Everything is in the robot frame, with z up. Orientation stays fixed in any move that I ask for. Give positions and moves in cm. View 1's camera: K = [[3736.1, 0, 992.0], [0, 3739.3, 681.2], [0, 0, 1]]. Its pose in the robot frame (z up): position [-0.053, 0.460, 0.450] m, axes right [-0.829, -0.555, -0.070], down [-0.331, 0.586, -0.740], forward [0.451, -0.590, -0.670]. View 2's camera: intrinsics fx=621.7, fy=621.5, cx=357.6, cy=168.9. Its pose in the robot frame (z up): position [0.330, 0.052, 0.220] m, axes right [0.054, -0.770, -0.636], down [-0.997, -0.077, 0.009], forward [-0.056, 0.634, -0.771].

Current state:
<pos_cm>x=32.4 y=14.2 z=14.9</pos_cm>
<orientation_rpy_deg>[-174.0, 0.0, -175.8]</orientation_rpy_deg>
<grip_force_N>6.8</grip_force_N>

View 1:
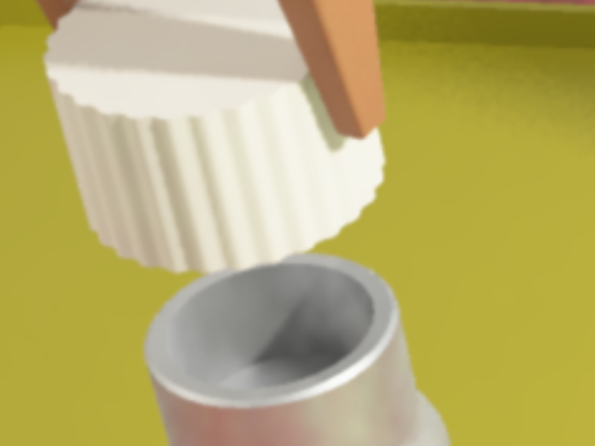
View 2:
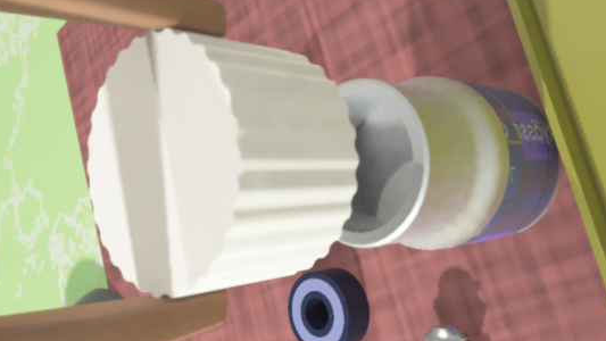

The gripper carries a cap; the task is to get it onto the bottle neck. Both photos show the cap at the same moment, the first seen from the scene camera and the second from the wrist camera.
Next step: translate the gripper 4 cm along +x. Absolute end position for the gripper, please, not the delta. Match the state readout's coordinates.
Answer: x=36.4 y=14.2 z=14.9
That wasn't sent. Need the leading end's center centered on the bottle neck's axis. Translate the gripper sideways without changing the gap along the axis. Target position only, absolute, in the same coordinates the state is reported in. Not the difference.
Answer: x=32.4 y=14.2 z=14.9
